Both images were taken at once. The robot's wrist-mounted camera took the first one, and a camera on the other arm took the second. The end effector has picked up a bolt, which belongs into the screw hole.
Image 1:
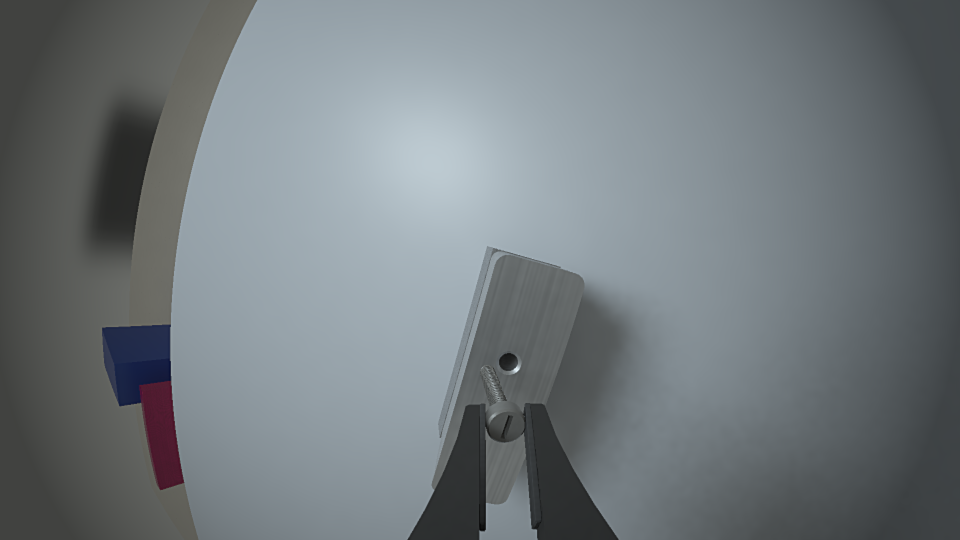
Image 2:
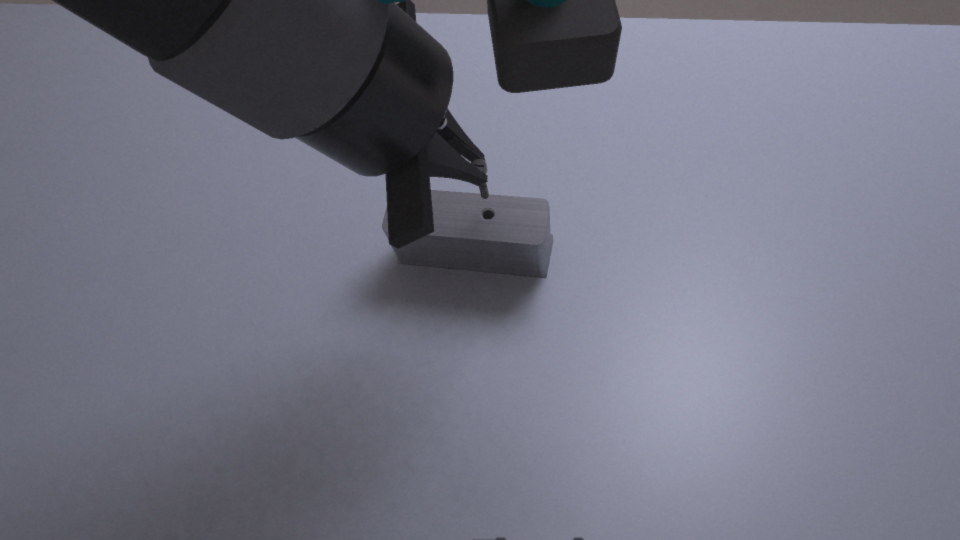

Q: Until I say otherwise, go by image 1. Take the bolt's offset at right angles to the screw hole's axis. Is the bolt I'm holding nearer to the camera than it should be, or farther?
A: It's nearer than it should be.
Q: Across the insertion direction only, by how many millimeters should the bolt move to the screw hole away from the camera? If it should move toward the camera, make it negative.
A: +1 mm
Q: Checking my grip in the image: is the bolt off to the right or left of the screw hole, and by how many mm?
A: Left, 6 mm
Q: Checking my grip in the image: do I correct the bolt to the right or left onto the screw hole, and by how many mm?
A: Right, 6 mm
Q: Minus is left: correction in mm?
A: 6 mm
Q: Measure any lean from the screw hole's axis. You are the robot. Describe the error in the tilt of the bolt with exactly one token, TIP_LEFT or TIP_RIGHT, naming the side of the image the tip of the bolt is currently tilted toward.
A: TIP_LEFT
